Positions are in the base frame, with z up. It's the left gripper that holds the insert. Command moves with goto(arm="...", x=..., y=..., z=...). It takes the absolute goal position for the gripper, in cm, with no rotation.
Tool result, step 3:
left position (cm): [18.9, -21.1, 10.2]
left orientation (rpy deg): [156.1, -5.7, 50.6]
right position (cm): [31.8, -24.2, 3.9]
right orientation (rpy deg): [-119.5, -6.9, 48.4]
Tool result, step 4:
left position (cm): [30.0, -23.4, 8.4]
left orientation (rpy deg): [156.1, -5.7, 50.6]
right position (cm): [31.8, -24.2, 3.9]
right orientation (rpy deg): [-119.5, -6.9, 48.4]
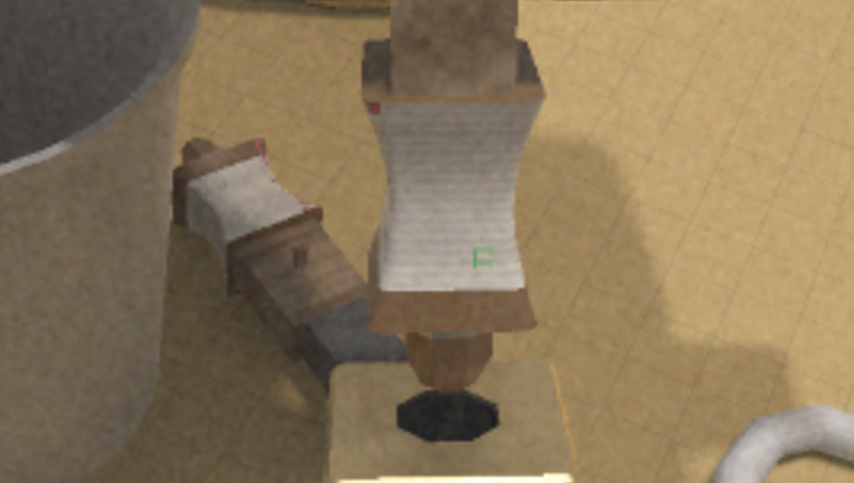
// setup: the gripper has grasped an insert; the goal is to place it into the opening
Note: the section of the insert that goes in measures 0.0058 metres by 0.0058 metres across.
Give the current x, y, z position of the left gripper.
[30.0, -23.4, 8.4]
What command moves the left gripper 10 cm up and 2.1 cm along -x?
goto(arm="left", x=27.9, y=-23.4, z=18.4)
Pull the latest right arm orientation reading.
[-119.5, -6.9, 48.4]
